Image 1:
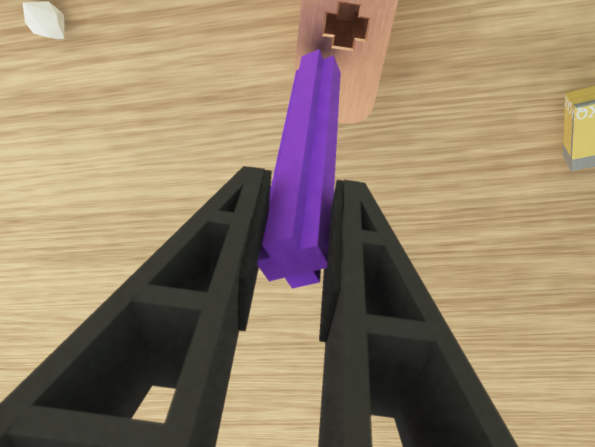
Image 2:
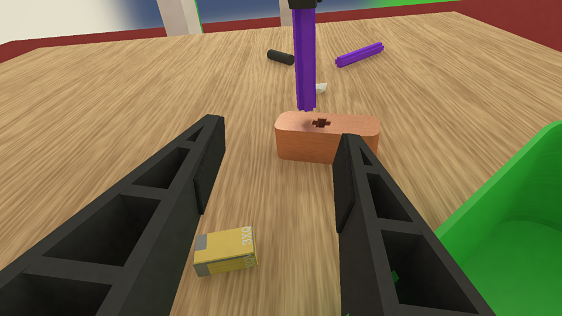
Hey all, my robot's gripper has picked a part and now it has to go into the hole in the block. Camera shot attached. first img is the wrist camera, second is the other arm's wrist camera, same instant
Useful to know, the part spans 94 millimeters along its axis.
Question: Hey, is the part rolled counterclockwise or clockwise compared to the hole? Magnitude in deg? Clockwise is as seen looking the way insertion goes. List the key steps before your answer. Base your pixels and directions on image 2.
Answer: Across its tip, its midline runs from (298, 109) to (314, 105)
Matched to the hole, that would run from (298, 107) to (315, 107)
So it's rolled about 30° counterclockwise
Final answer: 30° counterclockwise
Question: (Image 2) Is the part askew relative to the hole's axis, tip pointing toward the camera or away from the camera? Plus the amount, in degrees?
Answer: 0°
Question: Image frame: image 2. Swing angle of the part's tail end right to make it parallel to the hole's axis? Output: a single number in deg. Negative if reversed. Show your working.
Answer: Tip at (306, 107)
50 mm back along its center line: (304, 45)
If it were straight, that would be at (304, 45)
The difference has a component of 0.3 px right
At about 1.37 px/mm, that's 0.3 / 1.37 = 0.2 mm
Its tail end leans asin(0.2 / 50) = 0° that way
Final answer: 0
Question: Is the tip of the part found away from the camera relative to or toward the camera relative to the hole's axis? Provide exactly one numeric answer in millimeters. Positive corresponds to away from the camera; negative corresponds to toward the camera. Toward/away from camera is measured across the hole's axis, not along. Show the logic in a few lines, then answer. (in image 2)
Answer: Image 2: tip at (306, 107), hole at (320, 122)
Image 1: tip at (318, 71), hole at (346, 27)
Let g be the gap along the axis, d the offset away from image 2's camera, and s the offset to the right in image 2
s ≈ -11.6 mm
In image 2 it looks 12.7 mm out along the axis: 0.87 g + 0.49 d + 0.01 s = 12.7
In image 1 it looks -9.2 mm across the axis (right is positive): -1.0 d - 0.07 s = -9.2
Solving: g = 9.1 mm, d = 10.0 mm
Final answer: 10.0
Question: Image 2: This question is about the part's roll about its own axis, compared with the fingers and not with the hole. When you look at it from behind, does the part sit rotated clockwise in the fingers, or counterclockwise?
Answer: counterclockwise
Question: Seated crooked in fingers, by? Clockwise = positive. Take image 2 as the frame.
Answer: -30°
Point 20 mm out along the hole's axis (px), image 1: (345, 50)
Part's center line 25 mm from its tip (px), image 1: (313, 105)
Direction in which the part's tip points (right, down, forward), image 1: [0.09, -0.68, 0.73]
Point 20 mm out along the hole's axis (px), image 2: (320, 100)
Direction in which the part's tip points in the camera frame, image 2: [0.08, 0.80, 0.59]
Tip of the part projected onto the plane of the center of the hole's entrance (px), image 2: (306, 117)
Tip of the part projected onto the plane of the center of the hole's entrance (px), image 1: (319, 60)
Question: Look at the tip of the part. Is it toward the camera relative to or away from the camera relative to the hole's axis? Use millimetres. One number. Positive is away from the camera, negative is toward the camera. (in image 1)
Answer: 12.9
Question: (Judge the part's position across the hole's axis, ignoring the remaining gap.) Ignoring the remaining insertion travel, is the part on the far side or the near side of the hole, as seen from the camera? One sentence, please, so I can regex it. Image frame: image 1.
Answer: It is on the far side.
